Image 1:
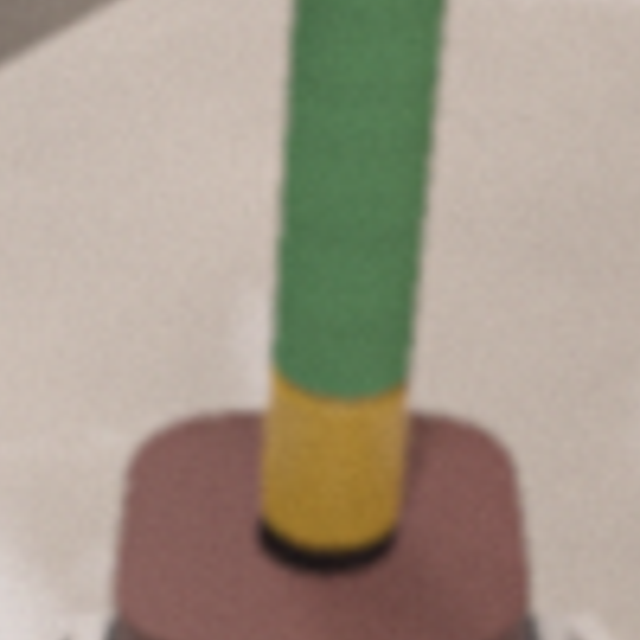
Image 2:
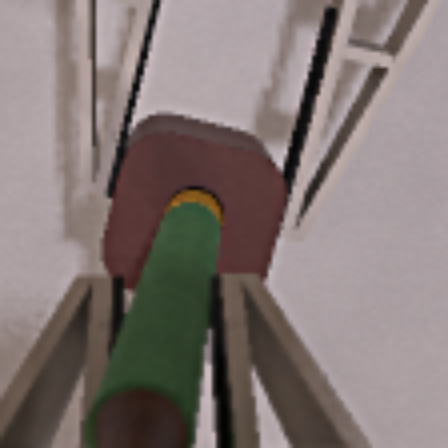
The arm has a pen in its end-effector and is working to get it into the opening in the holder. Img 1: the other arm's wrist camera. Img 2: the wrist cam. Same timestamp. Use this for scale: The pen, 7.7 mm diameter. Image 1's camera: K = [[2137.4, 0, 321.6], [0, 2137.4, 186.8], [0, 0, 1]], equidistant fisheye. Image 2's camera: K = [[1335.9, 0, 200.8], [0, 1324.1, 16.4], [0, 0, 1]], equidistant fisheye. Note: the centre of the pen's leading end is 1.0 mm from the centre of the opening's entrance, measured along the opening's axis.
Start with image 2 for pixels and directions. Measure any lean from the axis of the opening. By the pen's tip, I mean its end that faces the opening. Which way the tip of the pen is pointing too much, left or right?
It points too much to the right.

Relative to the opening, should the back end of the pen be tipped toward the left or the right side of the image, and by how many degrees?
Toward the right side, 4 degrees

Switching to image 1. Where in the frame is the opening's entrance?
(326, 533)

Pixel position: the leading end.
(328, 518)

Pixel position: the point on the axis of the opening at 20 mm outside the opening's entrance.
(327, 225)

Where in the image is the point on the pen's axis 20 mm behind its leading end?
(353, 205)

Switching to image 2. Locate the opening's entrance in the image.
(194, 215)

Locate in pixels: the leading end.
(193, 217)

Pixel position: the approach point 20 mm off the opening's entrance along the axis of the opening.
(198, 243)

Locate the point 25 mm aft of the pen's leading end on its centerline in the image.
(184, 252)

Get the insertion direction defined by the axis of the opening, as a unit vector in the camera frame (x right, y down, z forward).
[-0.03, -0.02, 1.00]

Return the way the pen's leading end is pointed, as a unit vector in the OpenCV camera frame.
[0.04, -0.02, 1.00]

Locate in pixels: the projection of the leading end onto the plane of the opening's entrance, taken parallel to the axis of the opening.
(193, 215)

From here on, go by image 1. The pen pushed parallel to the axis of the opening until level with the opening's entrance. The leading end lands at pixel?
(328, 532)
